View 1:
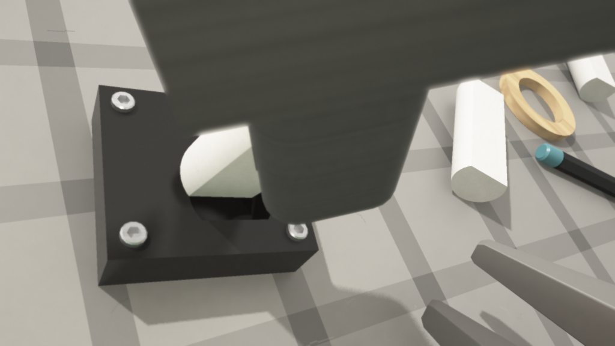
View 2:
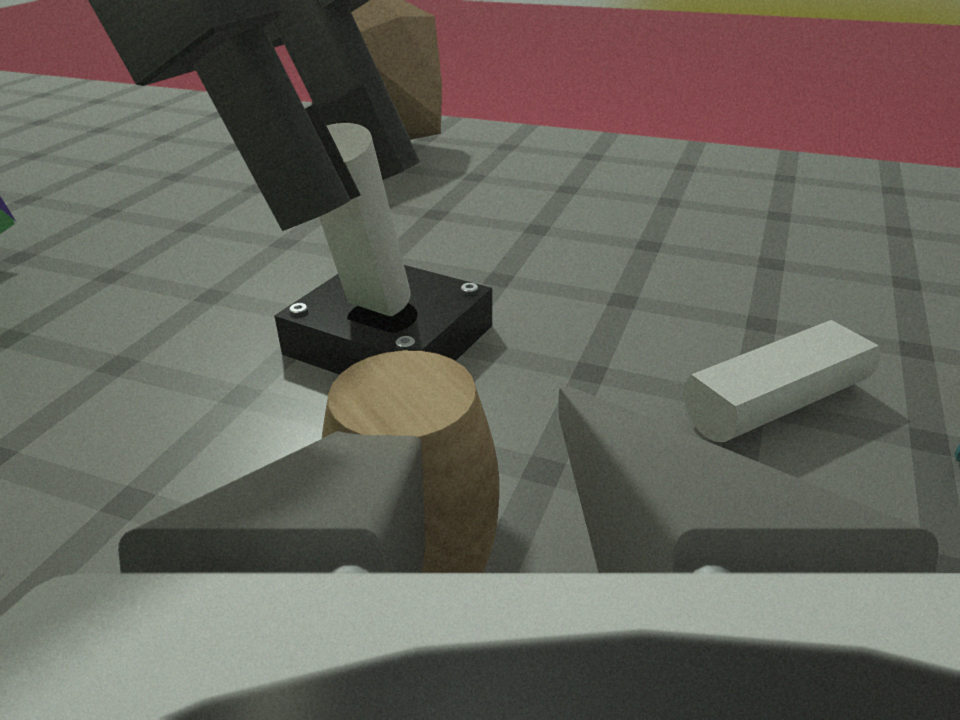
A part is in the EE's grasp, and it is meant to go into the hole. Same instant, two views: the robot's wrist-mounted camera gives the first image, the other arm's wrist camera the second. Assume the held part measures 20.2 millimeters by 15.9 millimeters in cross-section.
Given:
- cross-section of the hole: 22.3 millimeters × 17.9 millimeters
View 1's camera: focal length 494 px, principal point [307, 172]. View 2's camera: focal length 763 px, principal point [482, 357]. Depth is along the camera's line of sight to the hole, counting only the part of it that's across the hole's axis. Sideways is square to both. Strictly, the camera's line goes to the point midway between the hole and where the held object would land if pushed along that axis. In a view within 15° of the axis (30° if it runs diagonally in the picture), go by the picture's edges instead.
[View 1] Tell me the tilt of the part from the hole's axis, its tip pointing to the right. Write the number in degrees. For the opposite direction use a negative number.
-10
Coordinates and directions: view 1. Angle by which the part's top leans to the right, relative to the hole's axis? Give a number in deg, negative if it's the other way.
10
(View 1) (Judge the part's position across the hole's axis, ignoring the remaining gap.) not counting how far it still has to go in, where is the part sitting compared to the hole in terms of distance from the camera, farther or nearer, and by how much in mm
farther, 1.1 mm
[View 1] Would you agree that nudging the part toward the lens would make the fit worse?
No
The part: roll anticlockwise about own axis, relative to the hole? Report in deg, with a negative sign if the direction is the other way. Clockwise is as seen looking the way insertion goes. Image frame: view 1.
0
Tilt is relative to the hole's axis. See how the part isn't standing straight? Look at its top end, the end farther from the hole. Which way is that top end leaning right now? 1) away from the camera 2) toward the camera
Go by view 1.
2
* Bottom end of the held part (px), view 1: [220, 174]
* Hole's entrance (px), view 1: [231, 196]
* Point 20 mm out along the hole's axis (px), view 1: [261, 152]
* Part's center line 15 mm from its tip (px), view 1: [244, 155]
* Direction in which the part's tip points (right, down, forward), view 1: [-0.52, 0.29, 0.81]
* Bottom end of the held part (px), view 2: [379, 297]
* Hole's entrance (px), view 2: [382, 316]
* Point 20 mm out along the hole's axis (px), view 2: [376, 259]
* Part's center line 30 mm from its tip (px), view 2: [356, 222]
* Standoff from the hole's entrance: 3.7 mm
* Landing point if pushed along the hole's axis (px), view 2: [380, 307]
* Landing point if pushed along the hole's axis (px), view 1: [215, 182]
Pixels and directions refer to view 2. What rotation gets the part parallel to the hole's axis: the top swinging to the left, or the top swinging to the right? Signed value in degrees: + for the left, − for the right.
-8
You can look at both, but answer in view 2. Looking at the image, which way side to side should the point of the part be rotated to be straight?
Left
